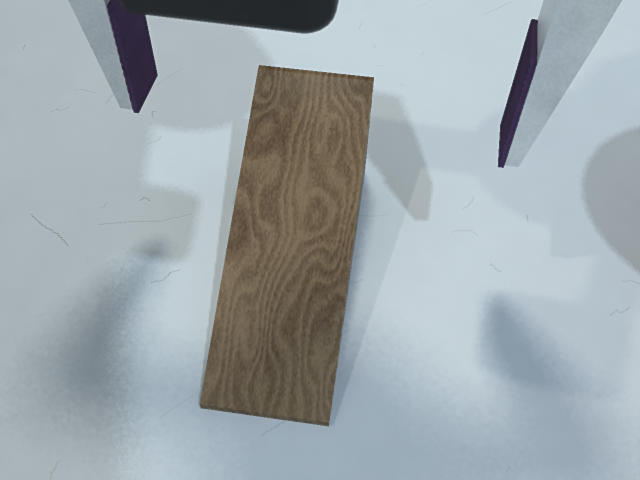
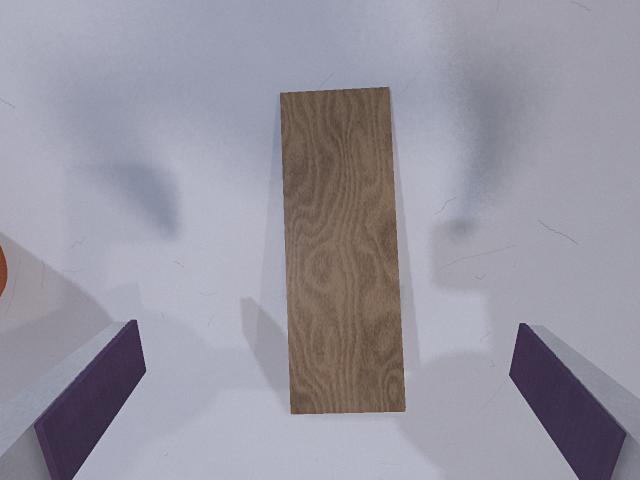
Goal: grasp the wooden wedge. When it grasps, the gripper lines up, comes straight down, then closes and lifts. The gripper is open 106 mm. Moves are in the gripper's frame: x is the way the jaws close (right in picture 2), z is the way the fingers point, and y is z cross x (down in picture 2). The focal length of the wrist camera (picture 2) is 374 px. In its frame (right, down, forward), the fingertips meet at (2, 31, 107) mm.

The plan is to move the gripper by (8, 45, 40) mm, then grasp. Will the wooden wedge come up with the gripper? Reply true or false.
false

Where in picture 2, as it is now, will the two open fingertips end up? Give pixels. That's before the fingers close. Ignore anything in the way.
(220, 378) and (469, 380)

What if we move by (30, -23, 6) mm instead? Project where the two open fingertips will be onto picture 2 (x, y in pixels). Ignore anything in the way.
(245, 264) and (625, 266)

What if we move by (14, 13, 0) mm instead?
(196, 381) and (554, 386)

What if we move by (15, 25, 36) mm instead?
(231, 345) and (498, 348)

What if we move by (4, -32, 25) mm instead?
(177, 215) and (507, 217)
